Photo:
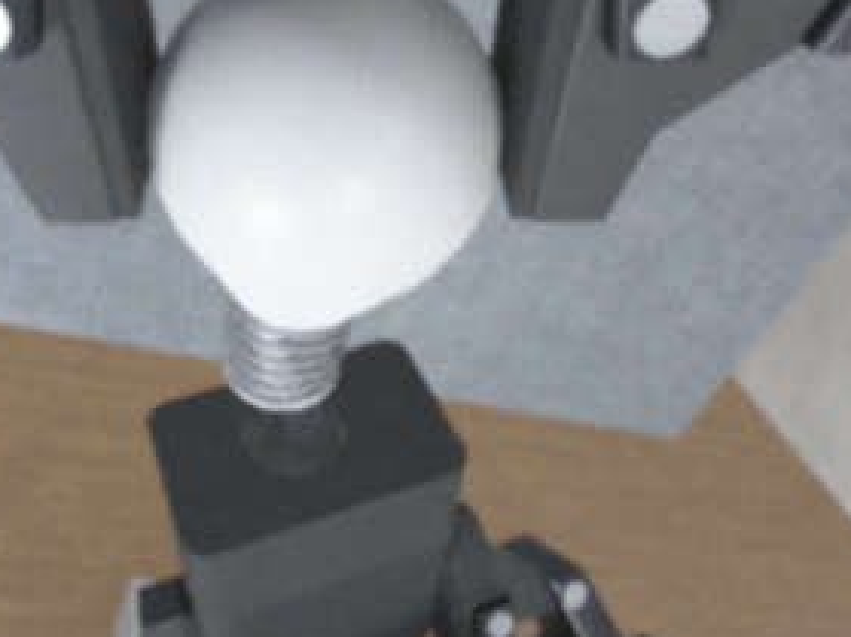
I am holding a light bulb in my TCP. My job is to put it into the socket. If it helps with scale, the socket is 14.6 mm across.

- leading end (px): (279, 366)
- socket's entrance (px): (292, 432)
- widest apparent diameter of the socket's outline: 101 px
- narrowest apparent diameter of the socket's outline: 82 px
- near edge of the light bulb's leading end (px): (281, 412)
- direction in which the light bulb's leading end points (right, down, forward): [-0.19, 0.69, 0.70]
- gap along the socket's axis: 24.6 mm
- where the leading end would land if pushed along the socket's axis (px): (285, 482)
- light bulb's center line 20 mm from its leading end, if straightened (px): (273, 236)
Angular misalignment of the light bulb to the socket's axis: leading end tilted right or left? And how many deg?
9° left
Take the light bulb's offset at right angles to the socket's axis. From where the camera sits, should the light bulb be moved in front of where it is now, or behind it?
behind
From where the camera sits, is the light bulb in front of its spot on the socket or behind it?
in front
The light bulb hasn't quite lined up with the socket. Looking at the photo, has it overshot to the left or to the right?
It has overshot to the left.
